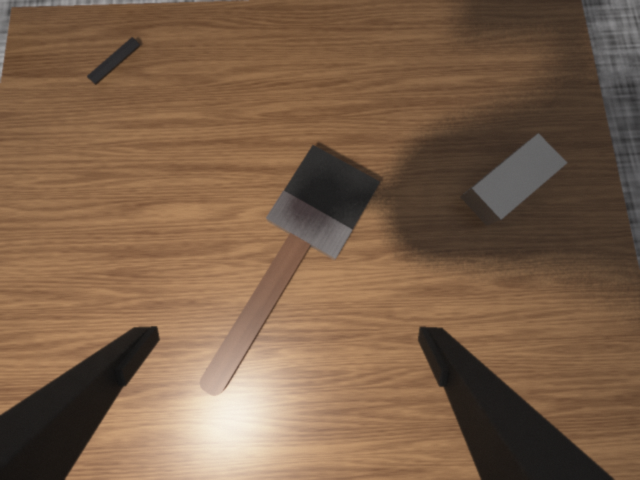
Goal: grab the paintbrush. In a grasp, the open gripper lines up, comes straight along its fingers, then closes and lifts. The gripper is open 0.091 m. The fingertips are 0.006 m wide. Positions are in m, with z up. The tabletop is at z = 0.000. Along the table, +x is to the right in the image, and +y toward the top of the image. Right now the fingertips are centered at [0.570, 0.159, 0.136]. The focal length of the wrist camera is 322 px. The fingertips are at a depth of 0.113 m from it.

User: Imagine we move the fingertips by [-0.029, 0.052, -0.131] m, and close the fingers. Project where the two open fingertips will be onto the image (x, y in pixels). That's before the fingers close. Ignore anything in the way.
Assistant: [208, 246] and [325, 246]

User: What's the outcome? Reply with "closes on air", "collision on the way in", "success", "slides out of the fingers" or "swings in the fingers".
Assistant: collision on the way in
